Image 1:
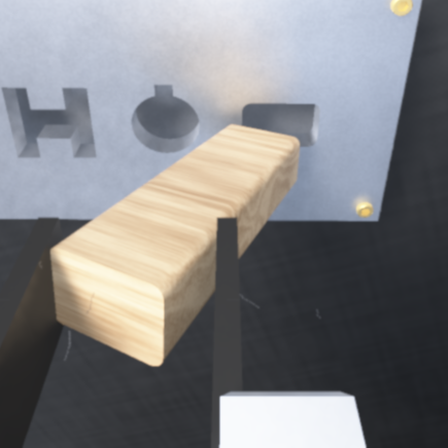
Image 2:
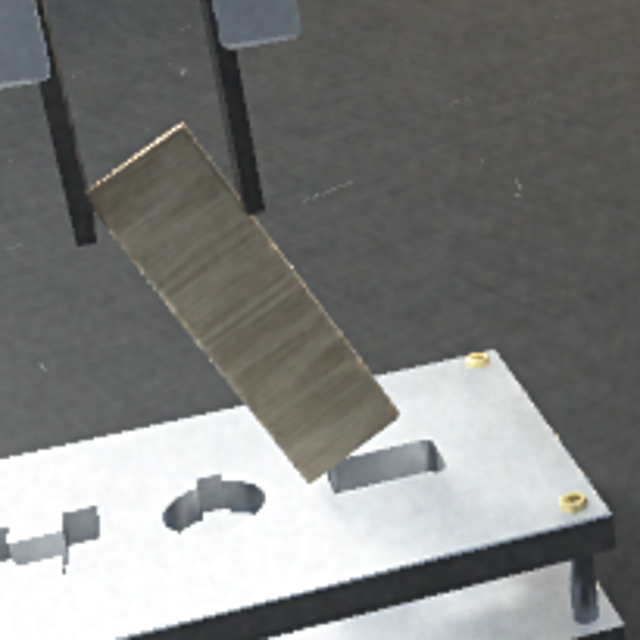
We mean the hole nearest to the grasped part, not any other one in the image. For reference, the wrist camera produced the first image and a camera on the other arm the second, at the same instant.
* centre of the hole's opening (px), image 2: (384, 466)
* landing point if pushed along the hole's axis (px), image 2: (358, 482)
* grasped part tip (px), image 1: (260, 154)
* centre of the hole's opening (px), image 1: (280, 125)

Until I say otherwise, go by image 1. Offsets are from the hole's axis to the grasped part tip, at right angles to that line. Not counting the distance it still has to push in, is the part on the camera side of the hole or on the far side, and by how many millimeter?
On the far side, 2.7 mm.

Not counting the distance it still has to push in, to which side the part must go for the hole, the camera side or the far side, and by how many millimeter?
To the camera side, 2.7 mm.
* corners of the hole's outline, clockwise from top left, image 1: (242, 103), (321, 103), (316, 146), (241, 146)
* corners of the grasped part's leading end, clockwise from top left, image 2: (302, 467), (392, 399), (402, 416), (307, 486)
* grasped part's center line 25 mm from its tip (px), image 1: (221, 191)

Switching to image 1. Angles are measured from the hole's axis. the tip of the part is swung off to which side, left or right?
right

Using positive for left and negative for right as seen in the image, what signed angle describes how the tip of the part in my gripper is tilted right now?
-22.7°
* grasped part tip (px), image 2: (351, 442)
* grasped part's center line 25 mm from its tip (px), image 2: (272, 339)

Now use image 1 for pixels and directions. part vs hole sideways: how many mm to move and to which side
6.7 mm, right

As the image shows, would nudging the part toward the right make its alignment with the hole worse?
No
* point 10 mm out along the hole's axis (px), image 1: (283, 145)
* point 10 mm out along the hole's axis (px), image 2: (377, 421)
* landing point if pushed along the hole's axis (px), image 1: (258, 136)

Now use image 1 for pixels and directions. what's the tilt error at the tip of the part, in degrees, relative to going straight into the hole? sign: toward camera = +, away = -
-17.4°
